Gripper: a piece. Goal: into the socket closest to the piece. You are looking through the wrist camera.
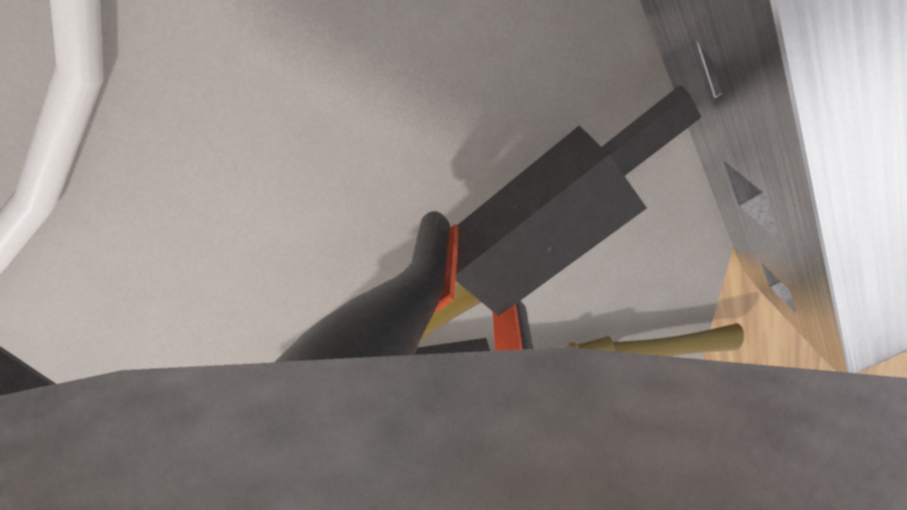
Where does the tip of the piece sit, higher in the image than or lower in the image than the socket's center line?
lower
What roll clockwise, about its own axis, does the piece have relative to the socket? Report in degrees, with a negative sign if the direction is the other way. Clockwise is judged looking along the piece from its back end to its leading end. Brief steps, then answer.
Across its leading end, its midline runs from [683, 86] to [701, 120]
Matched to the socket, that would run from [684, 87] to [701, 119]
So it's rolled about 2° counterclockwise
Final answer: -2
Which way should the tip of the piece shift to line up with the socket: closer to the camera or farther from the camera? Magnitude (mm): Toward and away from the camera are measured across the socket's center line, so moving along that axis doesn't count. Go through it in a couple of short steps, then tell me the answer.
Leading end at [692, 103], socket at [711, 73]
Gap along the axis ≈ 1.5 mm
Pushed straight in, it lands at [702, 98]
Its miss has a component of 20.5 px farther from the camera
Scale that way ≈ 2.36 px/mm
Offset = 20.5 / 2.36 = 8.7 mm
Final answer: closer, 8.7 mm
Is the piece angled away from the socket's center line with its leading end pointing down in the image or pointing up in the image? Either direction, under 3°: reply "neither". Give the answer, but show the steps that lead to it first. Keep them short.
Leading end at [692, 103]
30 mm back along its center line: [536, 224]
If it were straight, that would be at [525, 209]
The difference has a component of 18.6 px down in the image
At about 5.91 px/mm, that's 18.6 / 5.91 = 3.1 mm
Its back end leans asin(3.1 / 30) = 6° that way, so its leading end points up in the image
Final answer: up
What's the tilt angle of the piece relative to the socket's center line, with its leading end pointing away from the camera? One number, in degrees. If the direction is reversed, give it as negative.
-1
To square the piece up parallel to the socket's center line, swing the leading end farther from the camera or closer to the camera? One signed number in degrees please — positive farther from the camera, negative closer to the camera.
1
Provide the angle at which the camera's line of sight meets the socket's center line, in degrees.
72°
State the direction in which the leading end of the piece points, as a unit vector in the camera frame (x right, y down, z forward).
[0.75, -0.60, -0.27]
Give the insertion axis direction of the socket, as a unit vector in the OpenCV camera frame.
[0.82, -0.52, -0.25]
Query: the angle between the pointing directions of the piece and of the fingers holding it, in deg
87°
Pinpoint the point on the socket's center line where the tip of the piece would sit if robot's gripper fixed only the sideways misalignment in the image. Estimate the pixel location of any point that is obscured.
[700, 80]
